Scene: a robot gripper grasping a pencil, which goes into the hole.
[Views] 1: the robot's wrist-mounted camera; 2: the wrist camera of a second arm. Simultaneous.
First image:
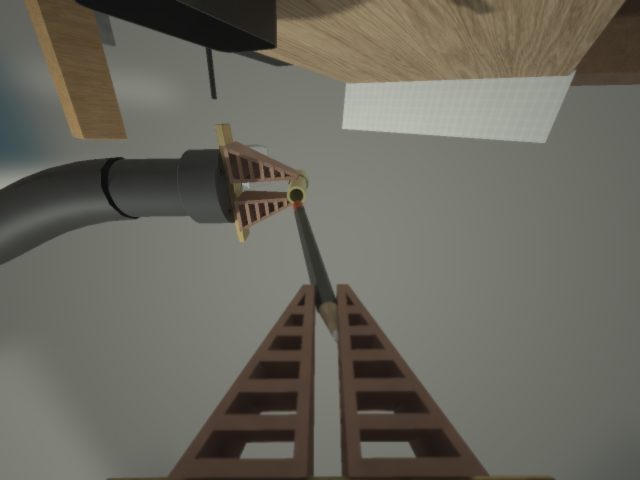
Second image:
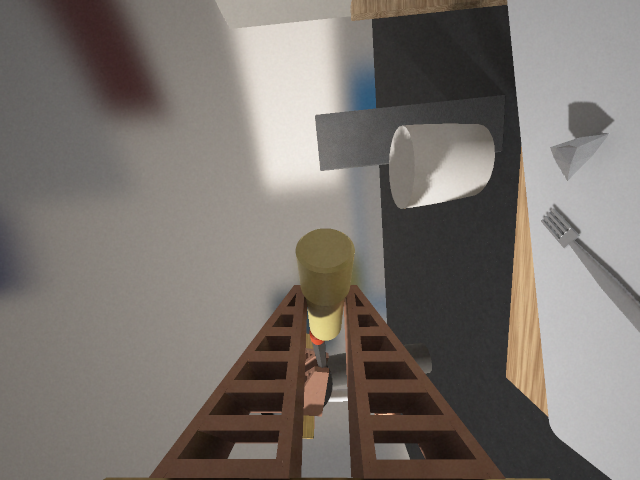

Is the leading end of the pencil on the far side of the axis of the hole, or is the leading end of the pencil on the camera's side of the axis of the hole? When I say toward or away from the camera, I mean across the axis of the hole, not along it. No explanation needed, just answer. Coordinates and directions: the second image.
far side
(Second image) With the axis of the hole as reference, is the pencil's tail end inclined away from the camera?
yes
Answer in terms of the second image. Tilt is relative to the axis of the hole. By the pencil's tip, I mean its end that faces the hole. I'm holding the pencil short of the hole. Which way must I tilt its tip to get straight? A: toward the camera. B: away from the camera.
B
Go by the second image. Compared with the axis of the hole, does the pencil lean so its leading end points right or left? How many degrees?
1 deg left
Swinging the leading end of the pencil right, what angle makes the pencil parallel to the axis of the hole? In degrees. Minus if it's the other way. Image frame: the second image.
1
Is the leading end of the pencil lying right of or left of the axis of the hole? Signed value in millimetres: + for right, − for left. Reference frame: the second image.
-4.4
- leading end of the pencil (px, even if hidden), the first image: x=297, y=205
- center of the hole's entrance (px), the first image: x=296, y=195
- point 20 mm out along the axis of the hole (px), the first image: x=295, y=203
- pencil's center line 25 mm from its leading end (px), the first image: x=301, y=216
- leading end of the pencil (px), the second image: x=317, y=331
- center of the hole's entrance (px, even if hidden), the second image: x=325, y=324
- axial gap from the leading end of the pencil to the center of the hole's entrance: 11.3 mm
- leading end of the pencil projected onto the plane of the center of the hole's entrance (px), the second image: x=316, y=322
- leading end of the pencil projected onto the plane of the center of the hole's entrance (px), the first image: x=298, y=200
